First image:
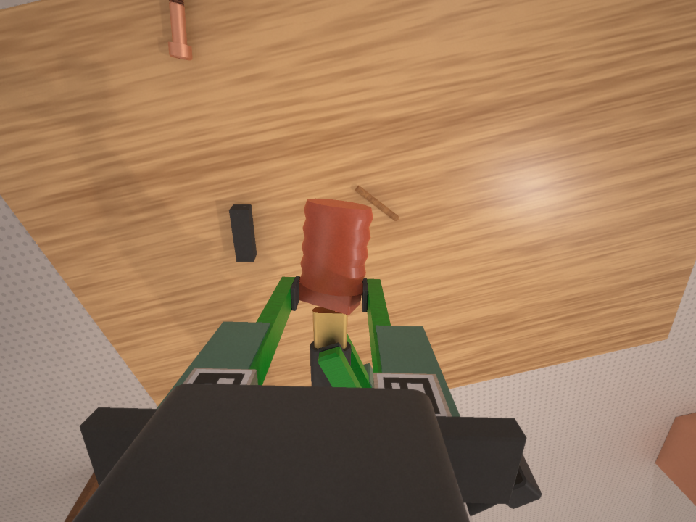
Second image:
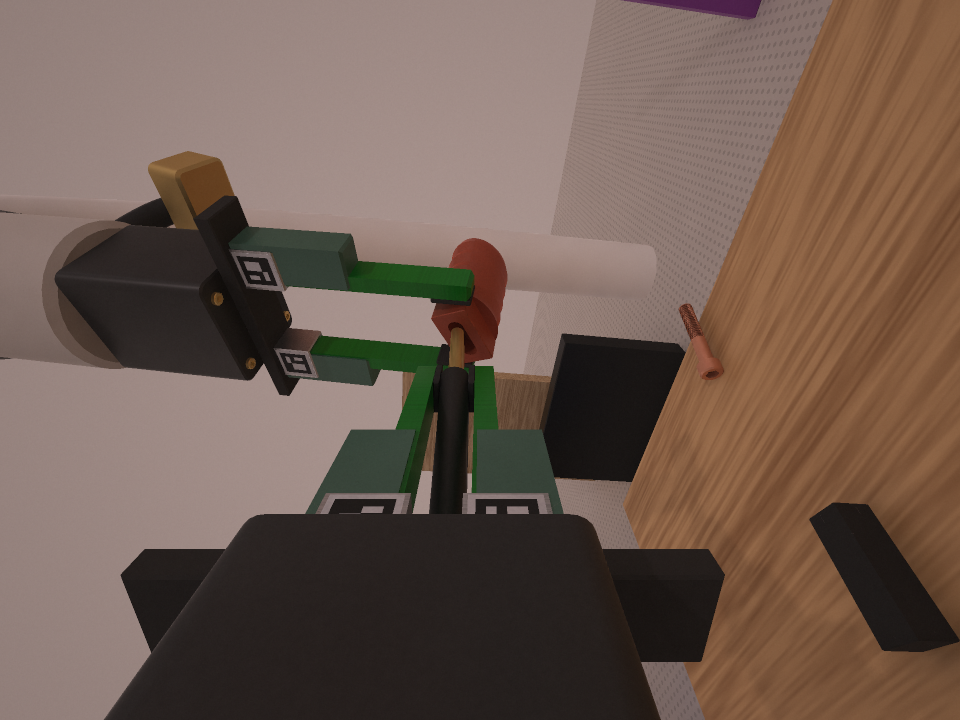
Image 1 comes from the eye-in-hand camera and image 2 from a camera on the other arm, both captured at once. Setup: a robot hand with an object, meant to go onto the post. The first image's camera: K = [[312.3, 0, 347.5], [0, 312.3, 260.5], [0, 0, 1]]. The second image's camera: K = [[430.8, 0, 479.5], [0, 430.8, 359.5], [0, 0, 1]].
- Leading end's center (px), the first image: (329, 301)
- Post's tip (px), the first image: (330, 310)
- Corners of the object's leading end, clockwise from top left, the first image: (297, 300), (312, 290), (361, 303), (349, 315)
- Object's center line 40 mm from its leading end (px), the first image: (337, 222)
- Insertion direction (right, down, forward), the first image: [-0.02, 0.89, 0.45]
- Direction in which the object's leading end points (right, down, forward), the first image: [-0.10, 0.95, 0.31]
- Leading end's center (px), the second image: (462, 339)
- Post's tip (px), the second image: (458, 344)
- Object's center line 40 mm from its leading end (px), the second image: (478, 276)
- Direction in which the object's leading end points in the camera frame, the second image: [-0.15, 0.75, -0.65]
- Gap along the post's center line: 3.8 mm
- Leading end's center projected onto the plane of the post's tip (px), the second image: (462, 345)
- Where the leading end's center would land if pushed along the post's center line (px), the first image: (329, 308)
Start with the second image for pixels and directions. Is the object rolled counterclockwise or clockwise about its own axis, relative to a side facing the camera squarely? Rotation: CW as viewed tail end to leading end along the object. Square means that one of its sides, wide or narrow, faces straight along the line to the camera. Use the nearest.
Clockwise
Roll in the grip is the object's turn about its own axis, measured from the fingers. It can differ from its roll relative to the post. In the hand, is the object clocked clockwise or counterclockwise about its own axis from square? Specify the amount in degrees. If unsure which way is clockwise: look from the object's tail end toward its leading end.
Clockwise, 23°
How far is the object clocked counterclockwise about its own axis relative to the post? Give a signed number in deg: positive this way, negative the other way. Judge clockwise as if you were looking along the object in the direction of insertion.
-24
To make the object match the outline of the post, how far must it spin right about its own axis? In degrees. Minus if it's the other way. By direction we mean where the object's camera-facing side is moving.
24
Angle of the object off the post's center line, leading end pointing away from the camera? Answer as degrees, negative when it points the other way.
5
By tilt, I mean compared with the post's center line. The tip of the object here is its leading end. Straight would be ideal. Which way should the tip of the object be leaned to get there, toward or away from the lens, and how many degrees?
Toward the lens, 5°
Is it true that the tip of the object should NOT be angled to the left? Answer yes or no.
yes
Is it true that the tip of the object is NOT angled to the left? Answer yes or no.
no
